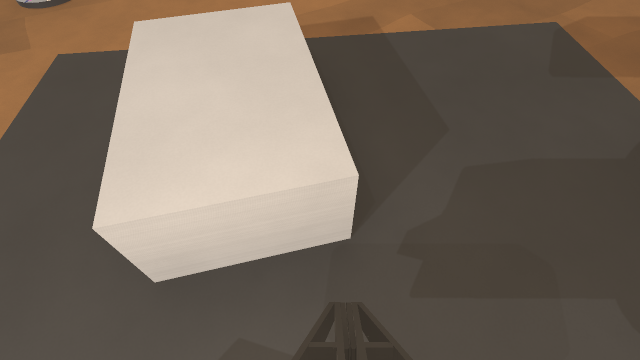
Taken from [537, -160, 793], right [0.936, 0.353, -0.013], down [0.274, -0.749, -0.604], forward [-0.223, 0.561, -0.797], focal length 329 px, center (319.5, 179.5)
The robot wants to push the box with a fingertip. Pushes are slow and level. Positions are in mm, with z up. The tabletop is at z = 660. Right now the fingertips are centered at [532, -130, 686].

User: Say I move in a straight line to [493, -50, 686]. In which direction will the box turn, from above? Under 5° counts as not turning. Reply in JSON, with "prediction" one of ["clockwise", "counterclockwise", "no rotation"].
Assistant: {"prediction": "counterclockwise"}

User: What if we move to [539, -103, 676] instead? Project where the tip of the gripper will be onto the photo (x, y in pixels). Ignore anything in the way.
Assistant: [383, 258]

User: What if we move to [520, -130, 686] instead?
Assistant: [308, 296]
